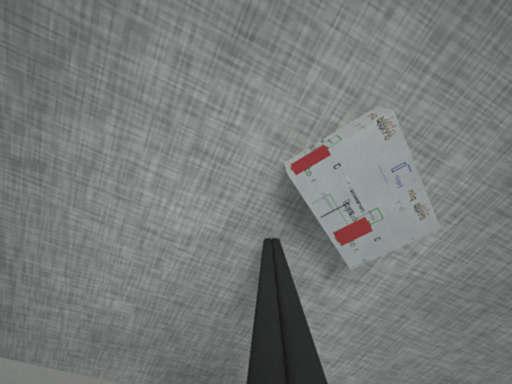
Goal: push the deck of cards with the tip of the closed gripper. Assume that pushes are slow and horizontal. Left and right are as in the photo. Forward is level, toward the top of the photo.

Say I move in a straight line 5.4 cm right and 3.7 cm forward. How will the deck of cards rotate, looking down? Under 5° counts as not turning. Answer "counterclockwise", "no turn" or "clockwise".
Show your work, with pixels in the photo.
The push goes from [271, 241] to [364, 191].
In the photo, it goes mostly right.
The center of mass is at [363, 196].
The push's line passes through the center of mass.
Pushing right, through the center of mass, slides it with almost no turn.
Answer: no turn

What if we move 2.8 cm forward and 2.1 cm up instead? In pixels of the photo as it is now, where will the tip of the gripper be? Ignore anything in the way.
[275, 224]

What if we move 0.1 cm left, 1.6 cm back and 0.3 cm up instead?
[269, 263]

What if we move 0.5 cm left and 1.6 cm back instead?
[263, 260]

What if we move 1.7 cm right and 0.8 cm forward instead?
[298, 231]
